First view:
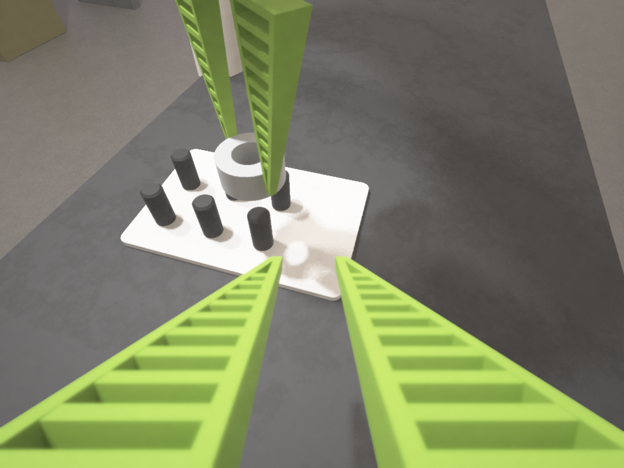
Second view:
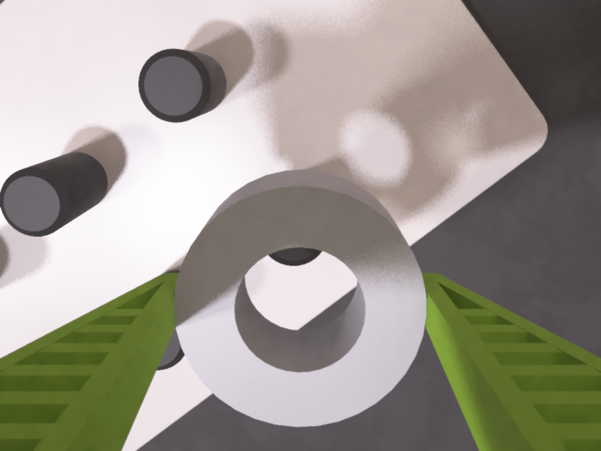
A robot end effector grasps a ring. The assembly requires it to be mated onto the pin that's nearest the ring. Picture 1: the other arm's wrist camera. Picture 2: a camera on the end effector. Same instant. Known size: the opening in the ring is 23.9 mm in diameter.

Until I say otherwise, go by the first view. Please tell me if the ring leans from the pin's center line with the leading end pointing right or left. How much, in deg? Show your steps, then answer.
Leading end at (253, 178)
20 mm back along its center line: (249, 155)
If it were straight, that would be at (249, 155)
The difference has a component of 0.1 px left
At about 1.52 px/mm, that's 0.1 / 1.52 = 0.1 mm
Its back end leans asin(0.1 / 20) = 0° that way
=> 0 degrees

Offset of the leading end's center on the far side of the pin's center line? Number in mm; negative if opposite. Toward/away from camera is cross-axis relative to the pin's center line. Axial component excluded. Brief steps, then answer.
The first view: leading end at (253, 178), pin at (258, 213)
The second view: leading end at (301, 277), pin at (293, 234)
Let g be the gap along the axis, d the offset away from the first view's camera, and s the offset to the right in the first view
s ≈ 0.9 mm
In the first view it looks 25.5 mm out along the axis: 0.67 g + 0.74 d = 25.5
In the second view it looks 2.2 mm across the axis (right is positive): -0.94 d + 0.33 s = 2.2
Solving: g = 40.3 mm, d = -2.0 mm
=> -2.0
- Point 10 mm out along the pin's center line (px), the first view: (256, 205)
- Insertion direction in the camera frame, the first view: [-0.01, 0.61, 0.79]
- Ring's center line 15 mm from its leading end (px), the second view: (300, 299)
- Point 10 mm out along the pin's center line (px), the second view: (292, 243)
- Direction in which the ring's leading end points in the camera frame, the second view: [0.01, -0.21, 0.98]
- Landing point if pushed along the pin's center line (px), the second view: (301, 234)
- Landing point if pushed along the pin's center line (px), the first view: (259, 215)

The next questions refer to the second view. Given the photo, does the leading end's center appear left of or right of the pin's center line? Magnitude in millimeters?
2.2 mm right
